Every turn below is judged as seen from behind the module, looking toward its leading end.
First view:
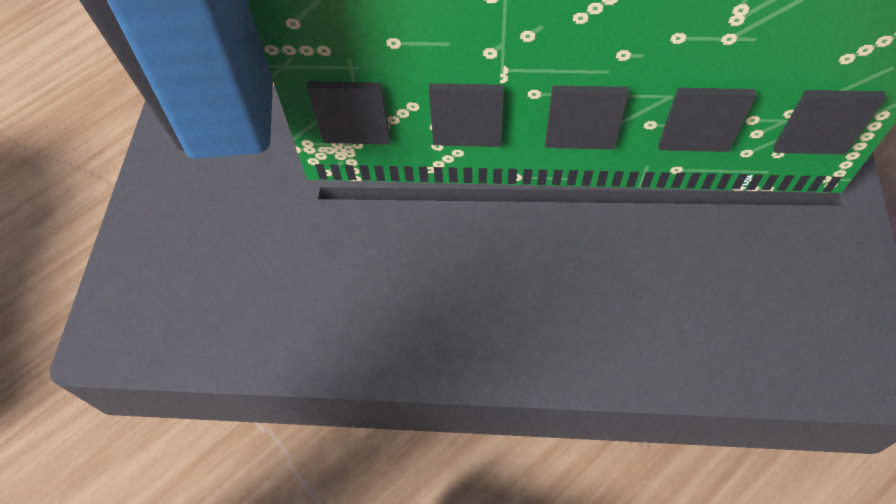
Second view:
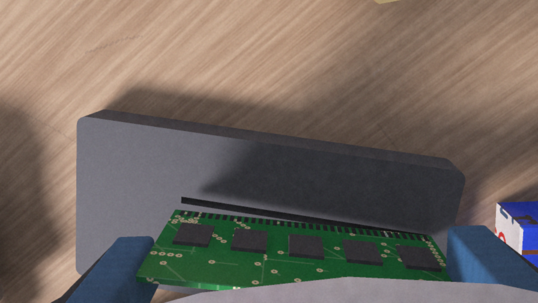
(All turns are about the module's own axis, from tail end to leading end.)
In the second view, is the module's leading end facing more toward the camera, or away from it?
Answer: away
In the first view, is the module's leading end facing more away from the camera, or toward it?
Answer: away
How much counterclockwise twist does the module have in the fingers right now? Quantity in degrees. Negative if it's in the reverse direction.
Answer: -8
